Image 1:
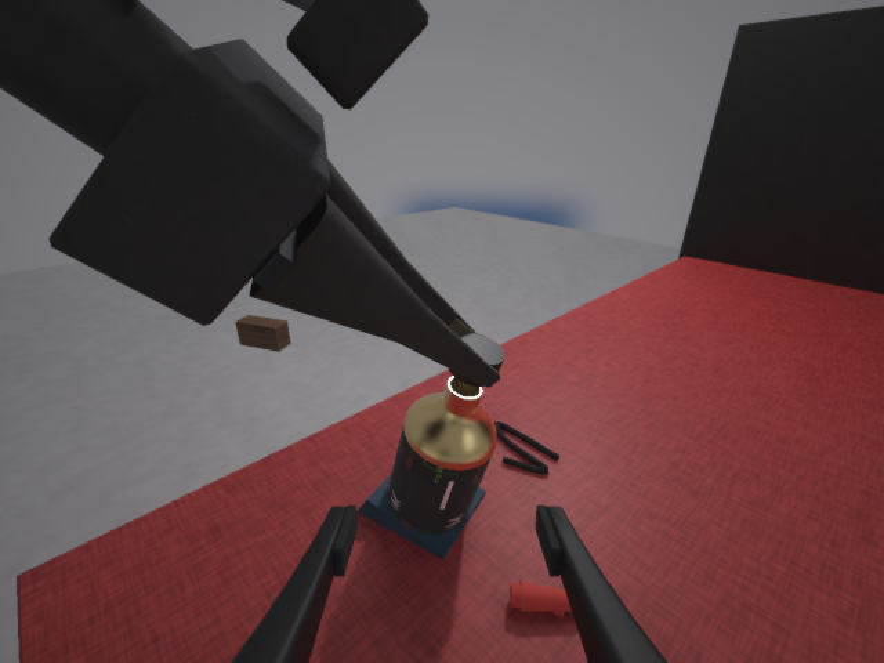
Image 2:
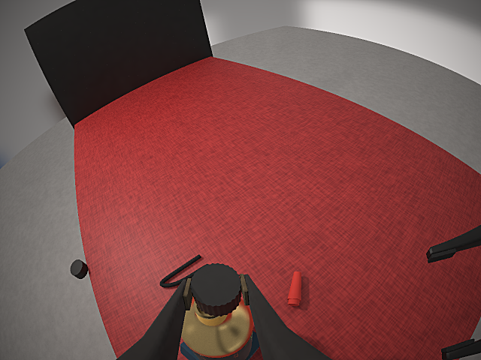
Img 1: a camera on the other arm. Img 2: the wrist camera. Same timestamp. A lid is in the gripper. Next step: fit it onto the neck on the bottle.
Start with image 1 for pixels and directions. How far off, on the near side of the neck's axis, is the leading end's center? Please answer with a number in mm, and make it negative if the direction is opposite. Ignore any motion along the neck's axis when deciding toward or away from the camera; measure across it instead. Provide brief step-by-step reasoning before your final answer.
Image 1: leading end at [472, 369], neck at [465, 386]
Image 2: leading end at [217, 295], neck at [209, 304]
Let g be the gap along the axis, d the offset away from image 1's camera, and s the offset to the right in image 1
s ≈ 0.7 mm
In image 1 it looks 10.0 mm out along the axis: 0.79 g + 0.62 d = 10.0
In image 2 it looks 6.2 mm across the axis (right is positive): -0.76 d + 0.65 s = 6.2
Solving: g = 18.6 mm, d = -7.6 mm
Answer: 7.6

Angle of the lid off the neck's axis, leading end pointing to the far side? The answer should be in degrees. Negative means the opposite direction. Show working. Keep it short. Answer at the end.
Leading end at [472, 369]
10 mm back along its center line: [476, 355]
If it were straight, that would be at [476, 355]
The difference has a component of 0.0 px to the near side
At about 1.02 px/mm, that's 0.0 / 1.02 = 0.0 mm
Its tail end leans asin(0.0 / 10) = 0° that way
Answer: 0

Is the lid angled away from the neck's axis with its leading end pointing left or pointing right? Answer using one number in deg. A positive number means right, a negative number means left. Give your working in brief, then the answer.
Leading end at [472, 369]
10 mm back along its center line: [476, 355]
If it were straight, that would be at [476, 355]
The difference has a component of 0.1 px right
At about 1.85 px/mm, that's 0.1 / 1.85 = 0.1 mm
Its tail end leans asin(0.1 / 10) = 1° that way, so its leading end points left
Answer: -1
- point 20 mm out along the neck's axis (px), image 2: [205, 291]
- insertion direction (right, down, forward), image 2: [0.01, 0.81, 0.59]
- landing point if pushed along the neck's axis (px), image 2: [220, 307]
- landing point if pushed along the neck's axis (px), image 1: [463, 394]
